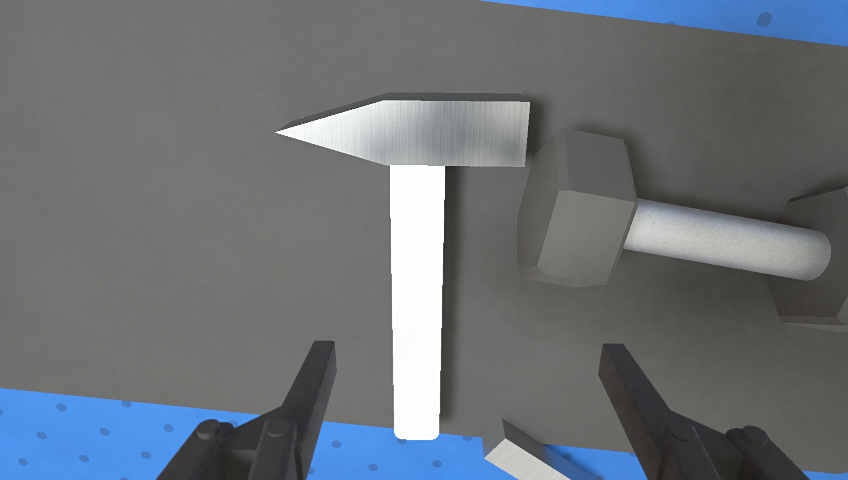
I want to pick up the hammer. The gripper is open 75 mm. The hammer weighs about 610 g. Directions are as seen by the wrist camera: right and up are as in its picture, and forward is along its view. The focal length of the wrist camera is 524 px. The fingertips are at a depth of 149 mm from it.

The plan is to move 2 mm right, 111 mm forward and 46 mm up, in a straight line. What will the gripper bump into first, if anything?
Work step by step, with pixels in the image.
Path of the gripper's tip: (467, 358) to (453, 214)
Height above the table: 135 mm to 15 mm
After 73 mm, a finger hits the dumbbell at (563, 243).
Answer: The dumbbell

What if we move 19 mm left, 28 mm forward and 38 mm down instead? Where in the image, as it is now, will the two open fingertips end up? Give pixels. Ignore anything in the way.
(293, 450) and (516, 453)
